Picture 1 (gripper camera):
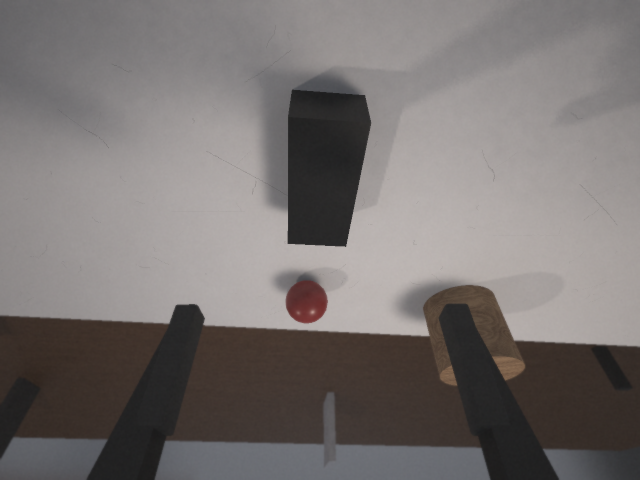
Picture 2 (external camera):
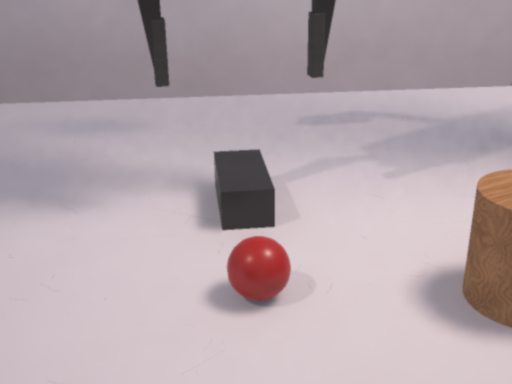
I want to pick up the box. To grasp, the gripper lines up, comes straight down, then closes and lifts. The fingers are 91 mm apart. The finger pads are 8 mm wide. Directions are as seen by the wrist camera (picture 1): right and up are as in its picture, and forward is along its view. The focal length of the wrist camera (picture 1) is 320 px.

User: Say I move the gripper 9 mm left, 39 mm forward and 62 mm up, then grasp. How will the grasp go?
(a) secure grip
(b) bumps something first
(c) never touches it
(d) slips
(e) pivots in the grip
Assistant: a

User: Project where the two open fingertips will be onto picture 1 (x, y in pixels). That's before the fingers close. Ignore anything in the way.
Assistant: (212, 170) and (393, 169)

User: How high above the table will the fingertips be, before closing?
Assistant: 18 mm
